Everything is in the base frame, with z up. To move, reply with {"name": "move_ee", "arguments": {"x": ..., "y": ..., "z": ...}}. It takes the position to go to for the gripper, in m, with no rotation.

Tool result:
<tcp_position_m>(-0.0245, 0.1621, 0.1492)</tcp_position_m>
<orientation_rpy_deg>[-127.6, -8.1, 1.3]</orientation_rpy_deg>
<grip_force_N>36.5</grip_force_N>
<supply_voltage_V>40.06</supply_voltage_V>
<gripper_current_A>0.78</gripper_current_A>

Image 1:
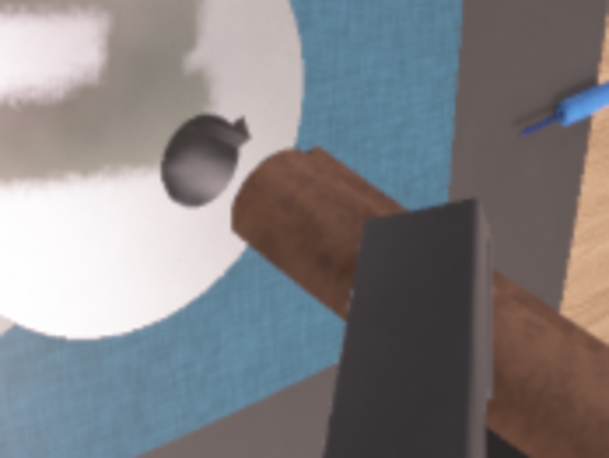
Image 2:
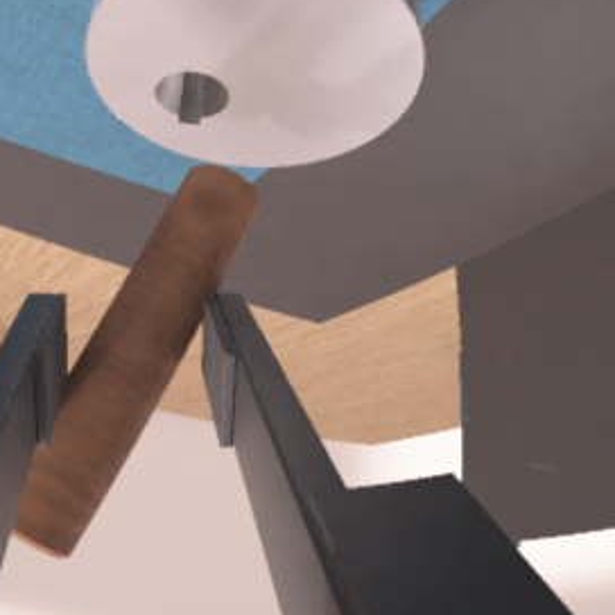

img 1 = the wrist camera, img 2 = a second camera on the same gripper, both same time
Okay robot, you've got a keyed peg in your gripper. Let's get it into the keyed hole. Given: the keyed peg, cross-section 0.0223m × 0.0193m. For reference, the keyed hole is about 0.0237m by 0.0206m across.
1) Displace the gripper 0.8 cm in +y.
{"name": "move_ee", "arguments": {"x": -0.0245, "y": 0.1701, "z": 0.1492}}
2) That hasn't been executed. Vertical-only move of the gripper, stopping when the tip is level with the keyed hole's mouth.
{"name": "move_ee", "arguments": {"x": -0.0245, "y": 0.1621, "z": 0.1177}}
